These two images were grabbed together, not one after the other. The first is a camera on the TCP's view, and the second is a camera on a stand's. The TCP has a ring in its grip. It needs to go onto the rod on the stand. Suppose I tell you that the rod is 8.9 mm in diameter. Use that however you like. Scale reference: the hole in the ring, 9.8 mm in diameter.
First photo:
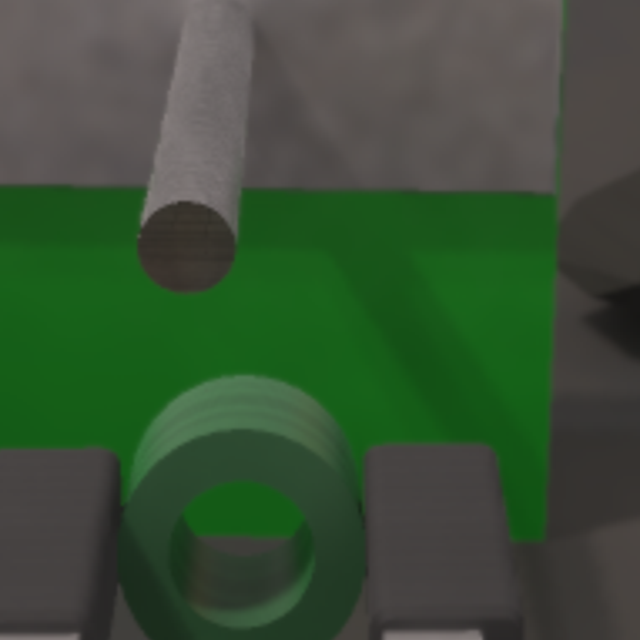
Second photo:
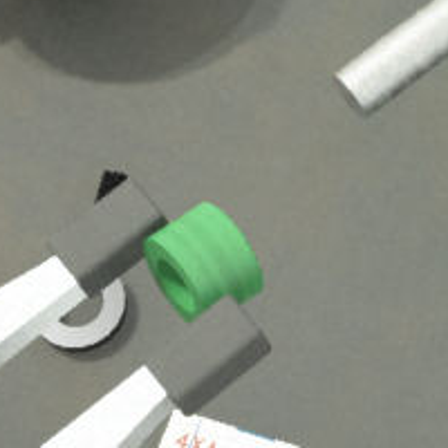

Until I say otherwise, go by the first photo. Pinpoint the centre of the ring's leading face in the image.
[244, 488]

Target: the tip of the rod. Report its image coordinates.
[186, 247]

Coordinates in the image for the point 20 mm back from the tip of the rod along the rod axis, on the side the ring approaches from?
[169, 362]

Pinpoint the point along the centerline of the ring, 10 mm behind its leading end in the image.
[241, 549]

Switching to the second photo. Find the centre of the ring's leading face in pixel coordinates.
[232, 247]

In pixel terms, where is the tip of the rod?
[348, 97]

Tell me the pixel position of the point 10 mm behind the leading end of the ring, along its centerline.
[179, 282]

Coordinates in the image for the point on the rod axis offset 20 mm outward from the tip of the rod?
[248, 173]

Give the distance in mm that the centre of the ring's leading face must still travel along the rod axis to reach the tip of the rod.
28.6 mm

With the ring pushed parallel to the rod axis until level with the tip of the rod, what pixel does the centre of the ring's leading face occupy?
[376, 137]

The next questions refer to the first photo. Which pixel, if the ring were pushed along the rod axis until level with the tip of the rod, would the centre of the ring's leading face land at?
[255, 302]

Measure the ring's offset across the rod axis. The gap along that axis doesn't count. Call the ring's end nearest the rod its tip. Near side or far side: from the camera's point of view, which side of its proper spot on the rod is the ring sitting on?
Far side

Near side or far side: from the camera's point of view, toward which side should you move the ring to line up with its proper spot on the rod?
Near side

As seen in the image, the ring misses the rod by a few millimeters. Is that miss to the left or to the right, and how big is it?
To the right, 6.6 mm

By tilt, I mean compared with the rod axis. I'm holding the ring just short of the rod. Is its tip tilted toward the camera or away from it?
Away from the camera.

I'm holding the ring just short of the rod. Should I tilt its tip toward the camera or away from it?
Toward the camera.

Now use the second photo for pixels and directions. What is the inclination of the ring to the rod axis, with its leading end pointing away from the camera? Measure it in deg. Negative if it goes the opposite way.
+10.1

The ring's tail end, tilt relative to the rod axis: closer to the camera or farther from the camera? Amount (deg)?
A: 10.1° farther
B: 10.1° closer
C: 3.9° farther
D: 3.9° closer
B
